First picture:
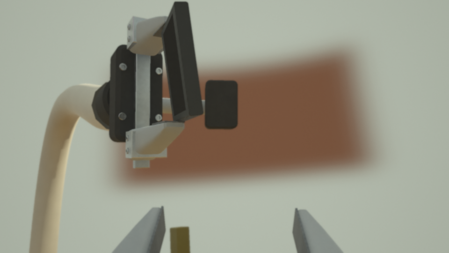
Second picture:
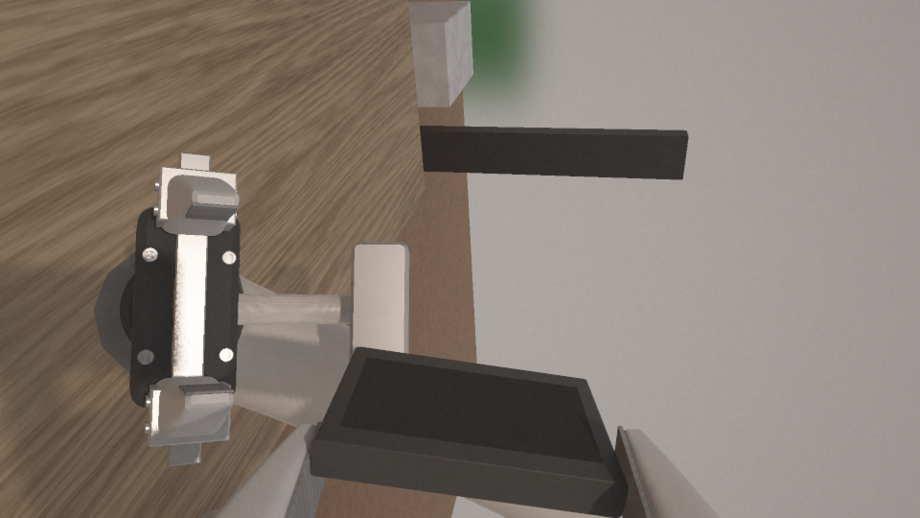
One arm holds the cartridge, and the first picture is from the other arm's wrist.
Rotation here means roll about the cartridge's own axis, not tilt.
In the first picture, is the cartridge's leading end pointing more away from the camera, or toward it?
toward
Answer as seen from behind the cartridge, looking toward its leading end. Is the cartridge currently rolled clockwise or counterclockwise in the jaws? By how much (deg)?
clockwise, 8 degrees
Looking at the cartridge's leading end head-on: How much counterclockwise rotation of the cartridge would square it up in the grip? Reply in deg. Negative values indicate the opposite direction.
-8
